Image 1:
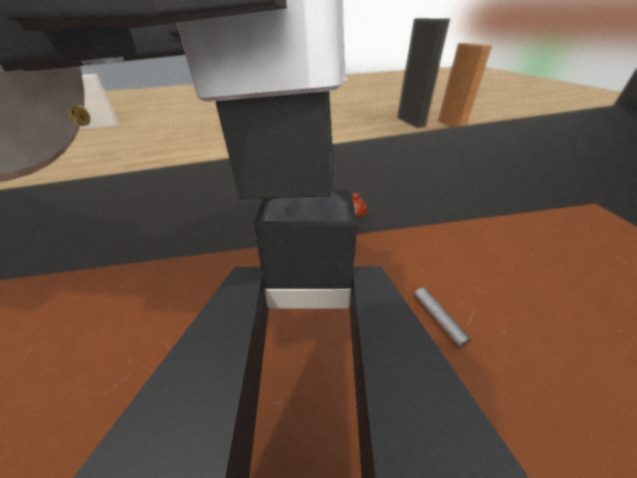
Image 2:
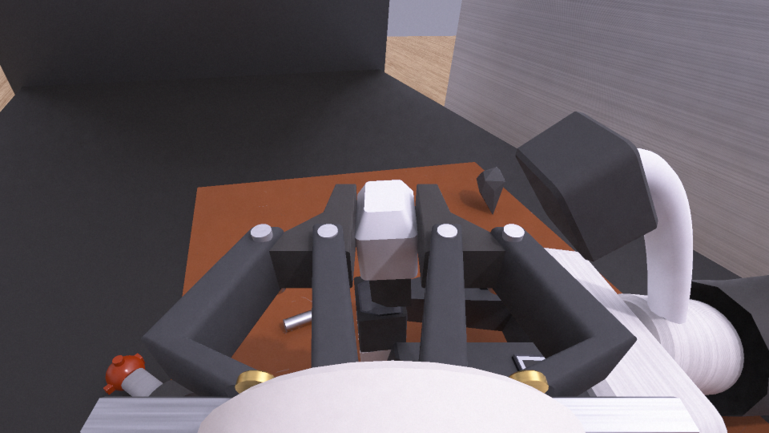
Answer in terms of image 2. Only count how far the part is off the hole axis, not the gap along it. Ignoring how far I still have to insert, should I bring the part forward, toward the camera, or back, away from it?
I should bring it back.

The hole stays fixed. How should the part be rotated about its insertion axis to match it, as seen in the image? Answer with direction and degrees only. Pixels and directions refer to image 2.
counterclockwise 7 degrees

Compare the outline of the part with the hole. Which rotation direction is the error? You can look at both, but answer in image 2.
Clockwise

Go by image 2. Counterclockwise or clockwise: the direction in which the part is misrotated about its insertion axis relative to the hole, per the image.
clockwise

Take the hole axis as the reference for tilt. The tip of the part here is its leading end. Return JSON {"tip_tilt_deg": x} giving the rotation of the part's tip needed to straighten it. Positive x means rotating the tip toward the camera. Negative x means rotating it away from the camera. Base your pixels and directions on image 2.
{"tip_tilt_deg": 5}

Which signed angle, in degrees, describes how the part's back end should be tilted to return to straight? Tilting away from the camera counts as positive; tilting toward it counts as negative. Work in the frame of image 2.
+5°

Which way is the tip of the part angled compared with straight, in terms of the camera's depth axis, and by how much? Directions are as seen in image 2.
Away from the camera, 5°

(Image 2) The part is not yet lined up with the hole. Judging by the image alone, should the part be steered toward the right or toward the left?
Toward the left

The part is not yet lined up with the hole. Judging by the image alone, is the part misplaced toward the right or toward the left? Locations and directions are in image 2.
Toward the right

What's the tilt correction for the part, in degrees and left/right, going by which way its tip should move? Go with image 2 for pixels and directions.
3° left
